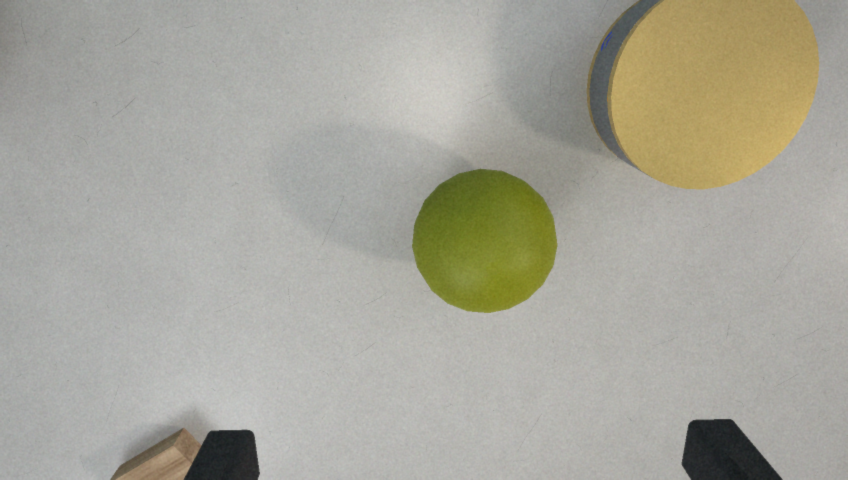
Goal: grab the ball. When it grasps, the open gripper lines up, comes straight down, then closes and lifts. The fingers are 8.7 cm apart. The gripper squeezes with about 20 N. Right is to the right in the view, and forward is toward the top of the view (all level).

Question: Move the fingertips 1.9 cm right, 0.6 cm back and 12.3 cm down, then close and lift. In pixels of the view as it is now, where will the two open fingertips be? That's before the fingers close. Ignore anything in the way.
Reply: [383, 257] and [592, 253]

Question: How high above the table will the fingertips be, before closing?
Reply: 5.4 cm

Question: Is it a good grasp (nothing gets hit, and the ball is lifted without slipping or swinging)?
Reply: No

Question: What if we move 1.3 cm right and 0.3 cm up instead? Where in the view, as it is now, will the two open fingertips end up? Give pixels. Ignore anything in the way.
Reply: [319, 460] and [753, 450]

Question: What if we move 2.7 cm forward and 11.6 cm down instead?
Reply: [331, 183] and [557, 179]
